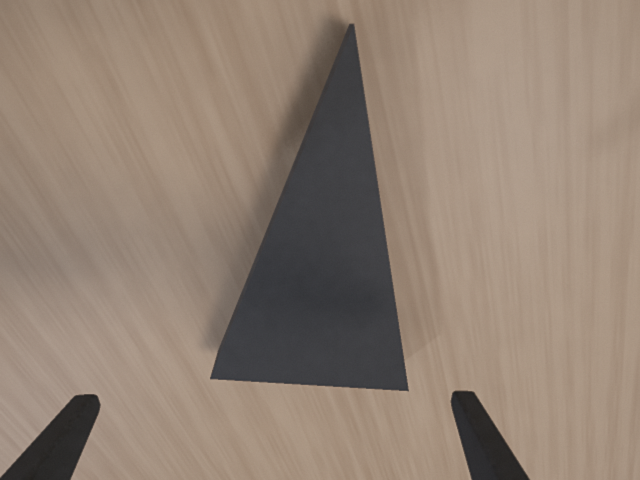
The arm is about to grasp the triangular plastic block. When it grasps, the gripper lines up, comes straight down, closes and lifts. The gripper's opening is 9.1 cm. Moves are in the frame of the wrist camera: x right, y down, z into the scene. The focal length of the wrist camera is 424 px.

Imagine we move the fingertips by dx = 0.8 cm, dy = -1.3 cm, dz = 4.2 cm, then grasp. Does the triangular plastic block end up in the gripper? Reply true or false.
true

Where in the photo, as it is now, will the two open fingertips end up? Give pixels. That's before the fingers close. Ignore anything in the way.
(183, 318) and (437, 316)
